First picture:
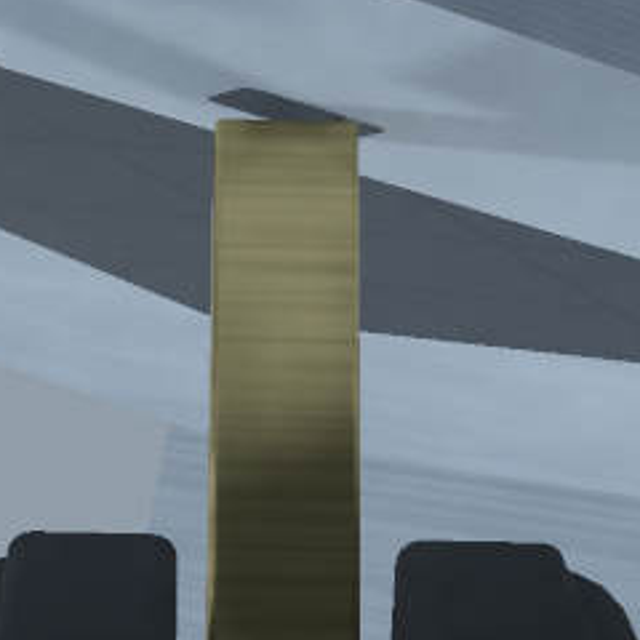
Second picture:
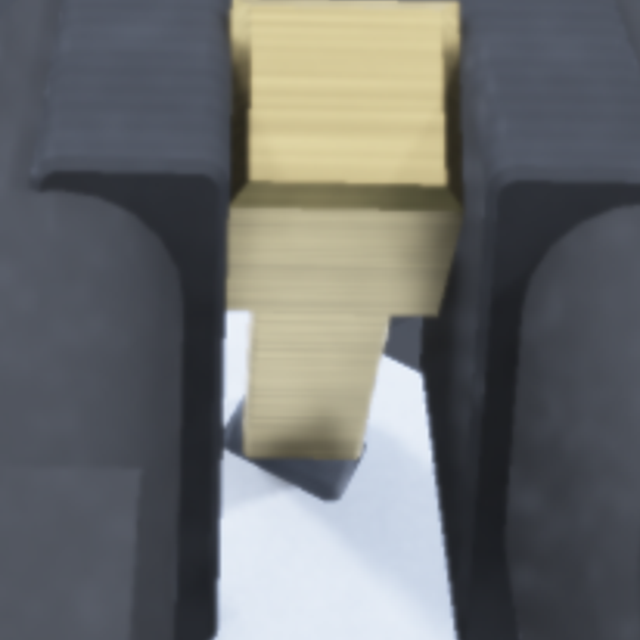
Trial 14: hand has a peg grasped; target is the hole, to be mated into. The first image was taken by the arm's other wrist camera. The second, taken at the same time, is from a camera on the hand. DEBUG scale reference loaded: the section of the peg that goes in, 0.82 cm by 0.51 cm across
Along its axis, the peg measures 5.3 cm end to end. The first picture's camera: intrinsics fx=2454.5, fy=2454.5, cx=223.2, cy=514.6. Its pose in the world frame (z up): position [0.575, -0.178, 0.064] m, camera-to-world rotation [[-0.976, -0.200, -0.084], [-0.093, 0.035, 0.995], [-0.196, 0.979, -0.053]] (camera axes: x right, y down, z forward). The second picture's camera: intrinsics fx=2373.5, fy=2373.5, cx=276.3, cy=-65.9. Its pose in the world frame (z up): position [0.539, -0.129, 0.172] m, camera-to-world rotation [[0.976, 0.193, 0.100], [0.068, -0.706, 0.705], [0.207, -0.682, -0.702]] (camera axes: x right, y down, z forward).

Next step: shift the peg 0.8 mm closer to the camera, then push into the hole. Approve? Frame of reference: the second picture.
Not yet. Swing the peg's tail end 4° right and 18° farther from the camera, pivoting on its tip. Roll it 26° clockwise, as seen from its tail end. Then make that move, and guide it straight in.
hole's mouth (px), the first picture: (295, 114)
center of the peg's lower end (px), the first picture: (285, 140)
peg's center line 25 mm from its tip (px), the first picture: (282, 555)
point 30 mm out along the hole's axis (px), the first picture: (193, 628)
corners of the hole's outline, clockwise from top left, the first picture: (201, 98), (248, 85), (391, 130), (340, 141)
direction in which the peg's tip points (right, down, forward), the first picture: [0.01, -0.95, 0.31]
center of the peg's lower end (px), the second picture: (302, 422)
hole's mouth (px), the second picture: (293, 442)
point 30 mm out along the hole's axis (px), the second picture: (399, 176)
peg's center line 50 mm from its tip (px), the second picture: (343, 120)
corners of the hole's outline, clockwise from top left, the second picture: (252, 378), (371, 439), (336, 508), (214, 444)
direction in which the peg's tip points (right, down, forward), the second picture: [-0.03, 0.48, 0.87]
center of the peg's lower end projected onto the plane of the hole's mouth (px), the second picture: (297, 433)
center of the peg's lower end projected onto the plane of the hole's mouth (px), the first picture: (290, 116)
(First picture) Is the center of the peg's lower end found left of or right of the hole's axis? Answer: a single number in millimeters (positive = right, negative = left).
-0.3
